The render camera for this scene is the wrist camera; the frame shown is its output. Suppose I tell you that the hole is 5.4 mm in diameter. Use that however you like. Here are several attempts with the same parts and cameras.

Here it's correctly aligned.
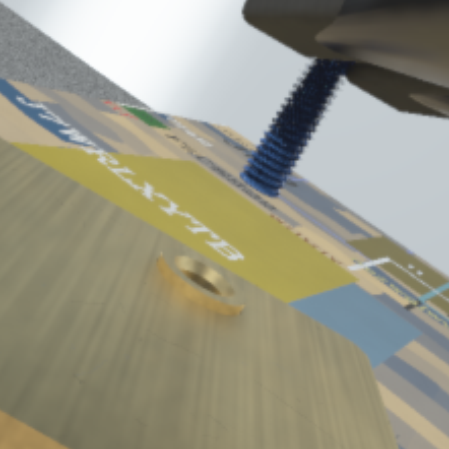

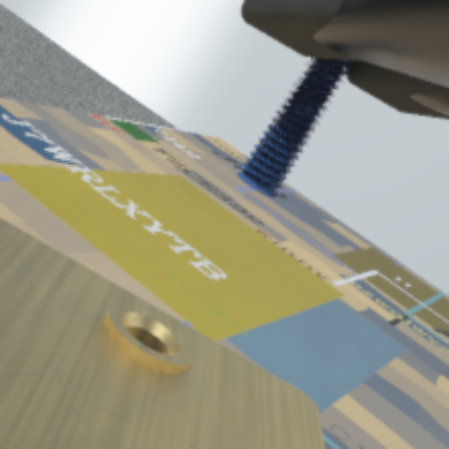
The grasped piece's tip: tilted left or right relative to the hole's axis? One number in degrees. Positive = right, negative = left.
-1
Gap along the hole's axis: 19.4 mm

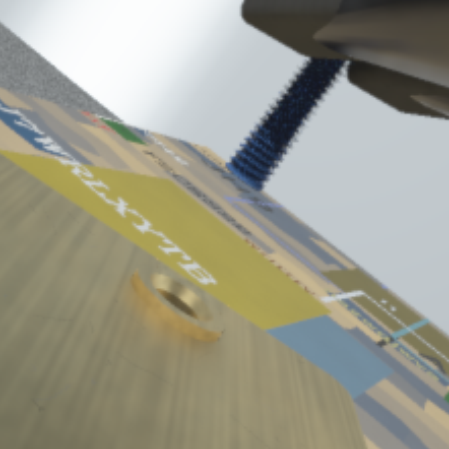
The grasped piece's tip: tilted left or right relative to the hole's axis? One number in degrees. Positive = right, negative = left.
-2
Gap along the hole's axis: 11.8 mm
